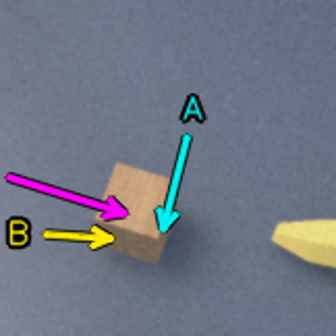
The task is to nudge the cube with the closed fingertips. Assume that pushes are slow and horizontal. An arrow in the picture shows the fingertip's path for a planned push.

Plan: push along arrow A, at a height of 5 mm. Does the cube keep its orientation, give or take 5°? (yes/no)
no
